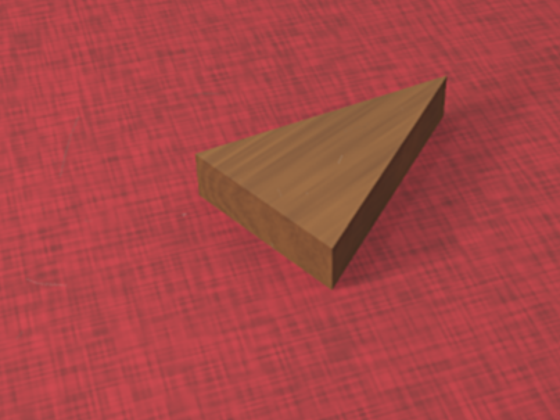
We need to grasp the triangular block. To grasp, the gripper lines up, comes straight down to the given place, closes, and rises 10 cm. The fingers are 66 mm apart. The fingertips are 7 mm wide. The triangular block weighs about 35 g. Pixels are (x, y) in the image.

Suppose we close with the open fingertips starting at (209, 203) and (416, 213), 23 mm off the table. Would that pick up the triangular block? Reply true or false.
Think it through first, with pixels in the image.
Way in: clear.
Between the pads: nothing. They close 4 mm short of it.
Answer: false
